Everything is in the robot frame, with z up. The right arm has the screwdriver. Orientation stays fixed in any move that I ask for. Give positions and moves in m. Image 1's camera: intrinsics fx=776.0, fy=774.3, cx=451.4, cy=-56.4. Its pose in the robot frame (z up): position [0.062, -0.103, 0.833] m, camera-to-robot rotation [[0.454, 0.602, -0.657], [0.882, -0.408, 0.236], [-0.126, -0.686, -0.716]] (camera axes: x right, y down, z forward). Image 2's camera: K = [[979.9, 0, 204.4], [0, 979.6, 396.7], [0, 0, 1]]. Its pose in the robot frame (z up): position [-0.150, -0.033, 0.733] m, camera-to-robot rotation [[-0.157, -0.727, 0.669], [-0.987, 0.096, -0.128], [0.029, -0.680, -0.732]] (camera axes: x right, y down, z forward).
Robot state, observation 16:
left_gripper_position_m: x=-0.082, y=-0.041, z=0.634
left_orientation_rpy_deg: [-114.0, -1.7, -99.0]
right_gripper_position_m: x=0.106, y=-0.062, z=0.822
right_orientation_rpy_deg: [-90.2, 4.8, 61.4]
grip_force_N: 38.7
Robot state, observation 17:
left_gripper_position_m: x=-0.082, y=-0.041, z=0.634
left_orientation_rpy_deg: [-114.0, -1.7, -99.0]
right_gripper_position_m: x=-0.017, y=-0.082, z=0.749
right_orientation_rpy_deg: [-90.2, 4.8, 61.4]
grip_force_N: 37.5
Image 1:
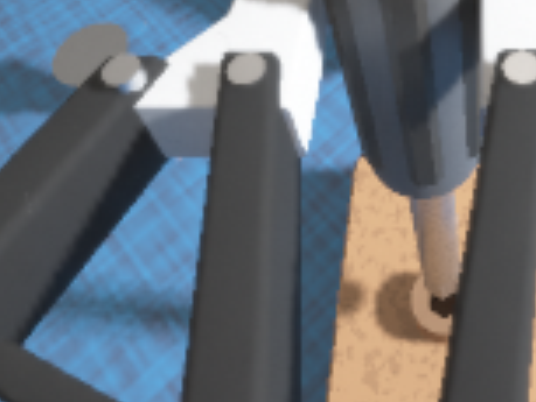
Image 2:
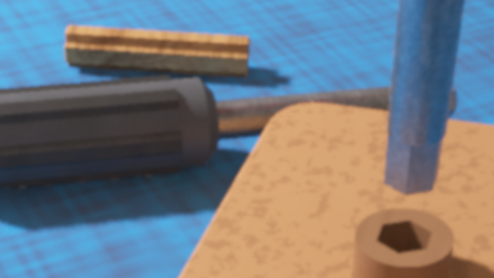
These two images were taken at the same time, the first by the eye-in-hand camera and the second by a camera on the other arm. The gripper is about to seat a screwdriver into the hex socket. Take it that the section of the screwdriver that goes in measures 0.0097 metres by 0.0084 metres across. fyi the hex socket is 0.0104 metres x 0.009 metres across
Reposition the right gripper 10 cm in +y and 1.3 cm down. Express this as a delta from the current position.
x=0.000, y=0.100, z=-0.013

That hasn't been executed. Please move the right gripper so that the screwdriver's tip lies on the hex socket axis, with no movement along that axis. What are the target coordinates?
x=-0.017, y=-0.082, z=0.749

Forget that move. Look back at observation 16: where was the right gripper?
x=0.106, y=-0.062, z=0.822

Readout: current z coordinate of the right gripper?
0.749
